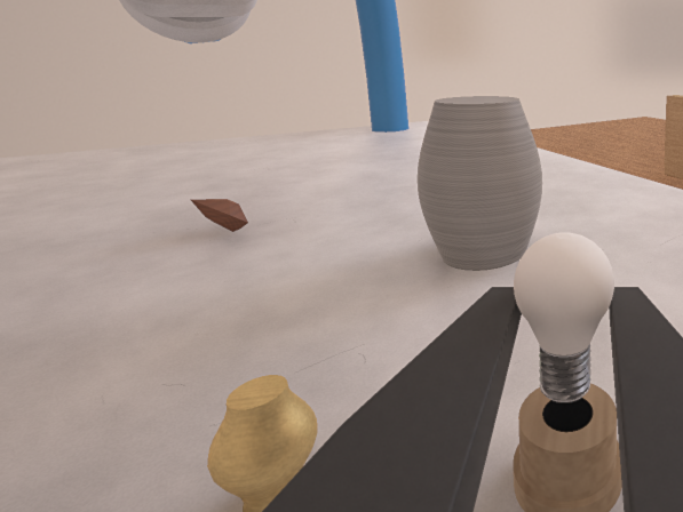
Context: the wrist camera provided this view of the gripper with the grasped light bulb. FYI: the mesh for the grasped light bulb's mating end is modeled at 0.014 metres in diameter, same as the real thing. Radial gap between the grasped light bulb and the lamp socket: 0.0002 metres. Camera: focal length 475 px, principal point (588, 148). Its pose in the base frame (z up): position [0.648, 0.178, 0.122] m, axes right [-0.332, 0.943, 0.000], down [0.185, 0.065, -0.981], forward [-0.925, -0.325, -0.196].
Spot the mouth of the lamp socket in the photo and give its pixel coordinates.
(567, 412)
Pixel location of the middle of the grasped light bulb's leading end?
(565, 385)
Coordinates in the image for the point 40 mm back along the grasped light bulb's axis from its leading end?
(563, 246)
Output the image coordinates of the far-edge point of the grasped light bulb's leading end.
(565, 369)
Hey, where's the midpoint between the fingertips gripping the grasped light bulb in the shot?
(565, 298)
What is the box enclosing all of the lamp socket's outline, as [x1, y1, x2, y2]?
[542, 394, 593, 432]
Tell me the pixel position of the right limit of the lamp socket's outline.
(593, 411)
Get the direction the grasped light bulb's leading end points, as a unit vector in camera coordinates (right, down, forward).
[0.00, 0.98, 0.19]
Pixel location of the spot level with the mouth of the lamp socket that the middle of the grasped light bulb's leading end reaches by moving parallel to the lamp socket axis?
(565, 423)
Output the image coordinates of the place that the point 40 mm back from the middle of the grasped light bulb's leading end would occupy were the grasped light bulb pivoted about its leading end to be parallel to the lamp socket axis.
(563, 247)
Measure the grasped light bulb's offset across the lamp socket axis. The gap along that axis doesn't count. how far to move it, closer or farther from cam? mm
farther, 4 mm
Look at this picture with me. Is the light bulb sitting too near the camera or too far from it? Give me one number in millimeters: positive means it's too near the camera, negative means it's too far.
+4 mm
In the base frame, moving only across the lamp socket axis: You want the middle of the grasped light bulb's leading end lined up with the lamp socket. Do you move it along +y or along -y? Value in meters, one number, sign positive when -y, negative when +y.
0.001
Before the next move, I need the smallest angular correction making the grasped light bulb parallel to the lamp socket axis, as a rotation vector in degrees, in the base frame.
[0, 0, 0]
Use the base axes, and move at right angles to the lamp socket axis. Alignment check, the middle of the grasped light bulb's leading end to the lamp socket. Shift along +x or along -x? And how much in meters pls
-x, 0.004 m
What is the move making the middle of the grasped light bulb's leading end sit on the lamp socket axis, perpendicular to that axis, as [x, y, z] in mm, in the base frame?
[-4.0, -1.0, 0.0]
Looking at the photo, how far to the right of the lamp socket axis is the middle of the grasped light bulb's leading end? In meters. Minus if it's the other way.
-0.001
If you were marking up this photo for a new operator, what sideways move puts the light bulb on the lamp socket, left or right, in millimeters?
Right, 1 mm
